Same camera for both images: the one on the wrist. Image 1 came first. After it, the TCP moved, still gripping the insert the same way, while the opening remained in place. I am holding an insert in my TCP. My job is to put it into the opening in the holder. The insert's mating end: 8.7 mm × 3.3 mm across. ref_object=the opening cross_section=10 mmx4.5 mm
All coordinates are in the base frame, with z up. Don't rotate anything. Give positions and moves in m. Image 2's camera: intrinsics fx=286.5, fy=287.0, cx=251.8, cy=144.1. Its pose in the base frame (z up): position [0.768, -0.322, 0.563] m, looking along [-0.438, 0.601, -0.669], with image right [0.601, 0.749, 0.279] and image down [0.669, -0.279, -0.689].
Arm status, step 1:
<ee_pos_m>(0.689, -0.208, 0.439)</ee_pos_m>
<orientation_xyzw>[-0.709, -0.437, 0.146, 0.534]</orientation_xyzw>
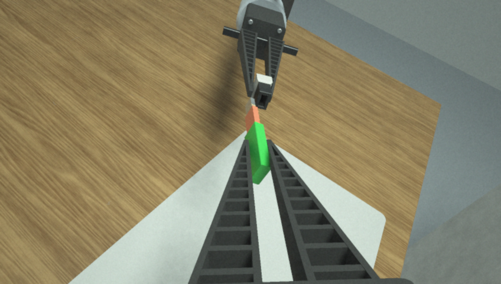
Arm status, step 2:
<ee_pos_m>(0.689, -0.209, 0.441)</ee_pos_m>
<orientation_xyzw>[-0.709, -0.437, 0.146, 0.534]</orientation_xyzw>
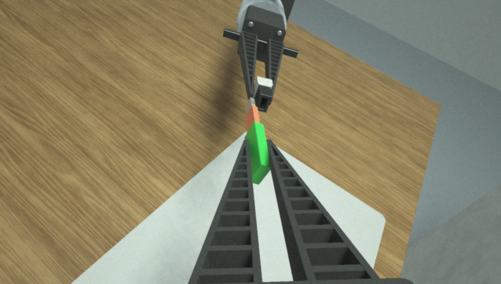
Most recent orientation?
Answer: [-0.709, -0.437, 0.146, 0.534]
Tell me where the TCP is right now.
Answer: (0.689, -0.209, 0.441)
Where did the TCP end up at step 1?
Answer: (0.689, -0.208, 0.439)
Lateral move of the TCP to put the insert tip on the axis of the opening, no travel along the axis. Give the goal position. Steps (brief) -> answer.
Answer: Now at (0.689, -0.209, 0.441)
Move by (0.007, 0.009, 0.001)
x: 0.689 + 0.007 = 0.696
y: -0.209 + 0.009 = -0.200
z: 0.441 + 0.001 = 0.442
Answer: (0.696, -0.200, 0.442)
